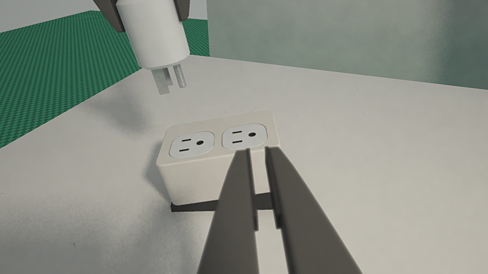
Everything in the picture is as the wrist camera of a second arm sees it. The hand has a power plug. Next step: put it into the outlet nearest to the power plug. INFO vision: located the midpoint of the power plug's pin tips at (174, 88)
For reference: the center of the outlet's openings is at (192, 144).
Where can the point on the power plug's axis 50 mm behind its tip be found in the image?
(148, 7)
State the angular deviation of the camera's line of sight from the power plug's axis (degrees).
68.9 degrees
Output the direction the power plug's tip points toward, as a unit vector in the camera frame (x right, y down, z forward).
[0.17, 0.82, 0.55]
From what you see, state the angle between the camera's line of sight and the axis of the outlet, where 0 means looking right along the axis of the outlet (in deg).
57.9 degrees
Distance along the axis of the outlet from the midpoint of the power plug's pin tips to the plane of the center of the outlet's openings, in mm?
44.9 mm
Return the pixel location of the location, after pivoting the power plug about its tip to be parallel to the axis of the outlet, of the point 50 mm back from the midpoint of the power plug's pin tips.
(148, 7)
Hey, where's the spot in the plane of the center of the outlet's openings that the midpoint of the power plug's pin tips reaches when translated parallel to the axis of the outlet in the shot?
(192, 144)
